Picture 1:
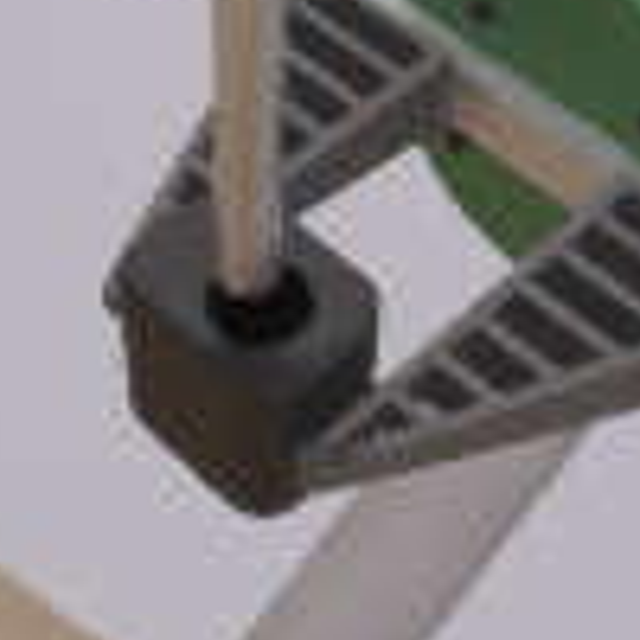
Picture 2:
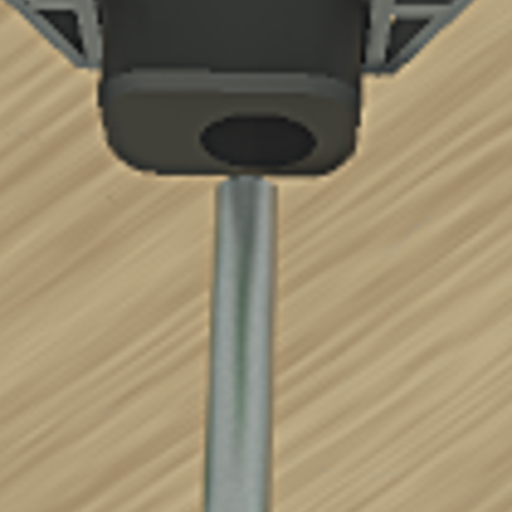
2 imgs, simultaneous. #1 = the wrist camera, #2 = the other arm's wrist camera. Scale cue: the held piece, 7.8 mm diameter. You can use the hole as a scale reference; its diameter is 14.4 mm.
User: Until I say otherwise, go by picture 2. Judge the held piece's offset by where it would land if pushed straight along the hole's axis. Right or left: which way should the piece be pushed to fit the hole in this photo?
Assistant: It should be pushed to the right.
